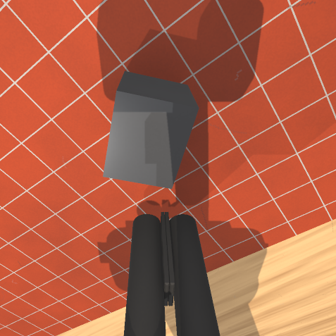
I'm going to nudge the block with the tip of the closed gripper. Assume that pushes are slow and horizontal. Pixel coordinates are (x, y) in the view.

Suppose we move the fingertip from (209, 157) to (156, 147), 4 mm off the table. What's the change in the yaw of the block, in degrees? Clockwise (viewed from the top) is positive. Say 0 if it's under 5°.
46
